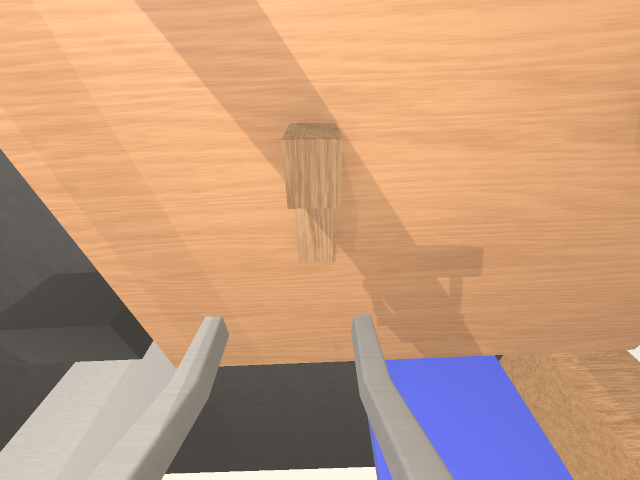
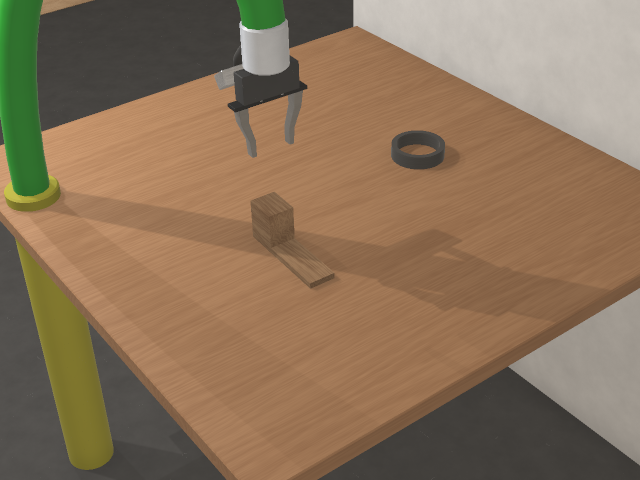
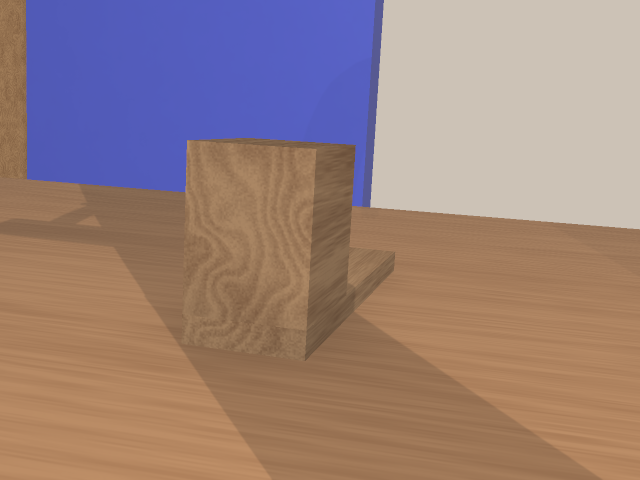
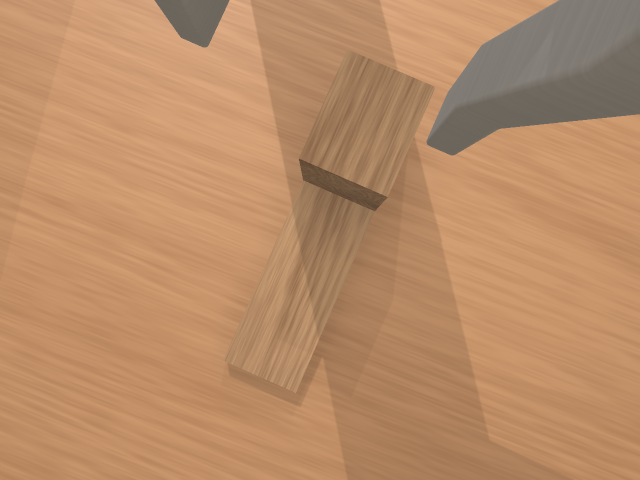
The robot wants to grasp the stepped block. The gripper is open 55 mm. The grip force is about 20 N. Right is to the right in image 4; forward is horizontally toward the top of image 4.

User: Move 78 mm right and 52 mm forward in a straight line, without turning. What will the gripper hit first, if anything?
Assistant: Nothing
